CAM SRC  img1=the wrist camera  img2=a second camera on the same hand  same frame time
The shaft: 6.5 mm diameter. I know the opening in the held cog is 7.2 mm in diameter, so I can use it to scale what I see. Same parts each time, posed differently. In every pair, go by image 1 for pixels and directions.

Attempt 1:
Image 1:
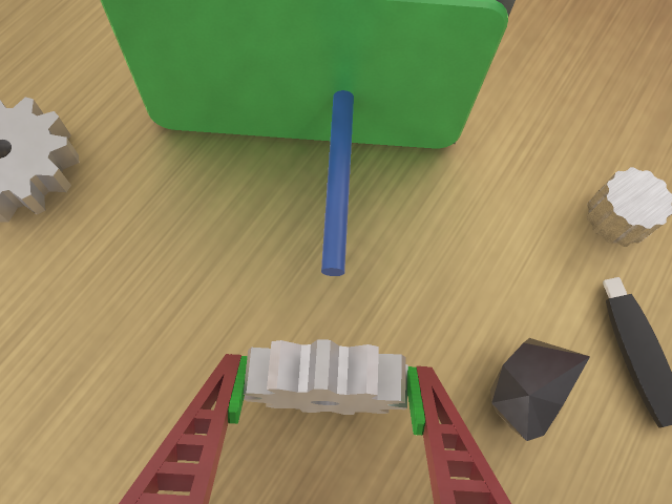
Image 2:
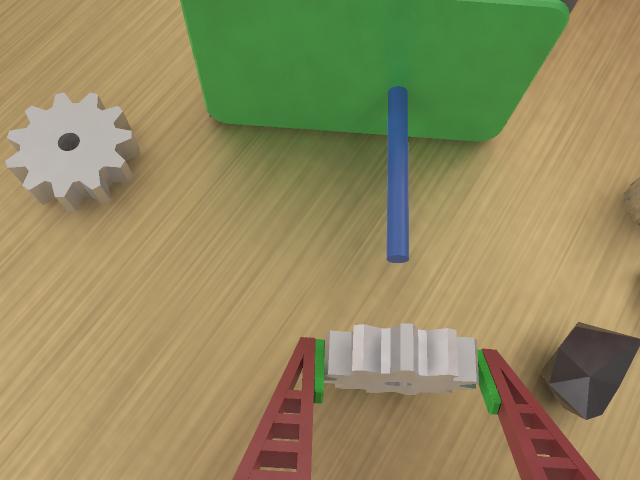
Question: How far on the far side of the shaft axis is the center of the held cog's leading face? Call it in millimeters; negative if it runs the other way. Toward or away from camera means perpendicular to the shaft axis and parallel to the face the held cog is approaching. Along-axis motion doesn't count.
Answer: 0.0
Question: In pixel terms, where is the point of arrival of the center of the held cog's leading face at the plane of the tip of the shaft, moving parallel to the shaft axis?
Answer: [333, 272]

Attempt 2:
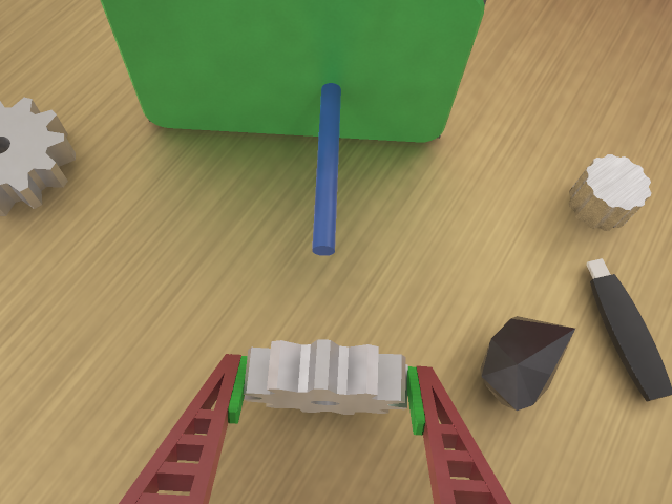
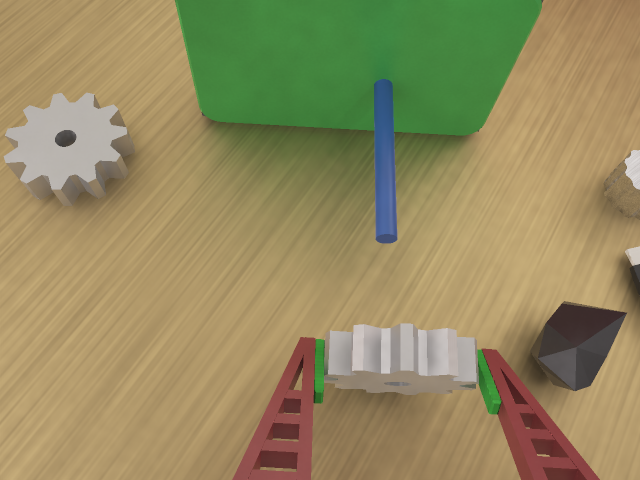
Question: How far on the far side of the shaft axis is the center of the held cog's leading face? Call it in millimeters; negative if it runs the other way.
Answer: -0.2
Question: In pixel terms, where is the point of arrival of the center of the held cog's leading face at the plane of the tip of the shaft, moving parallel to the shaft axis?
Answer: [332, 250]
